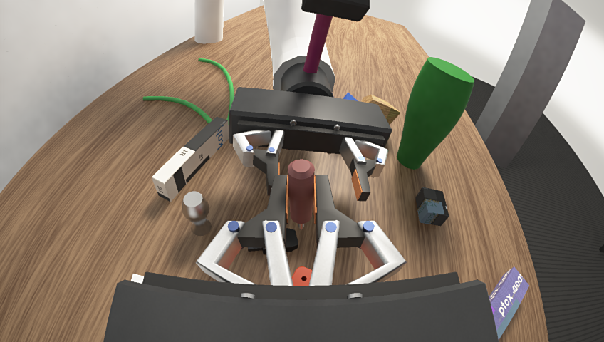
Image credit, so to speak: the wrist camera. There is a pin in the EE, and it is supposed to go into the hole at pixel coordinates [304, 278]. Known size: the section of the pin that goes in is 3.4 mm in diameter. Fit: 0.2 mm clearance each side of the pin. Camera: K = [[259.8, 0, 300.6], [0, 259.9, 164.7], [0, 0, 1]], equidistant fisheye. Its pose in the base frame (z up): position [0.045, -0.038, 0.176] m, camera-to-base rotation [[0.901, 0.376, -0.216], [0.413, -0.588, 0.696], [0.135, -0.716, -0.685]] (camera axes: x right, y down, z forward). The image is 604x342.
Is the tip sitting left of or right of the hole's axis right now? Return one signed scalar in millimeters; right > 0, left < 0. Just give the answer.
-11

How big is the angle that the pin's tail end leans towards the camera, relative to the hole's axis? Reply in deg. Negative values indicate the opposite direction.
5

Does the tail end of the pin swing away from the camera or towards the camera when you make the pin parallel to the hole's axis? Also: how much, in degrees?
5 degrees away

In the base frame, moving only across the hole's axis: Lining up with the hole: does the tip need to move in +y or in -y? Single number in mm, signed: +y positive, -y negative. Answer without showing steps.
-11

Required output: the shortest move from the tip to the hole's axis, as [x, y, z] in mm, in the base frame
[13.0, -11.5, 0.0]

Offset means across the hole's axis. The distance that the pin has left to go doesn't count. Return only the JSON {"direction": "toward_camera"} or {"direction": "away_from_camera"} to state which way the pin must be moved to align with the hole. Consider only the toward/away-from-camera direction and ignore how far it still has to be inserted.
{"direction": "toward_camera"}

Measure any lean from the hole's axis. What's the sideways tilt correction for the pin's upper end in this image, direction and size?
Right, 7°

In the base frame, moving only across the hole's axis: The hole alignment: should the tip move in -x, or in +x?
+x

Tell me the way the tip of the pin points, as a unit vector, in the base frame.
[0.10, 0.09, -0.99]

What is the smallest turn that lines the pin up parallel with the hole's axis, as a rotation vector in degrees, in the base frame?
[-5, 6, 0]

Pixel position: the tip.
(301, 229)

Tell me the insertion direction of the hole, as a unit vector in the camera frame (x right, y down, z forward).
[-0.13, 0.72, 0.68]

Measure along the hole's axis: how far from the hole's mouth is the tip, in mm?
37 mm

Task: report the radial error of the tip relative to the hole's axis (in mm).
17
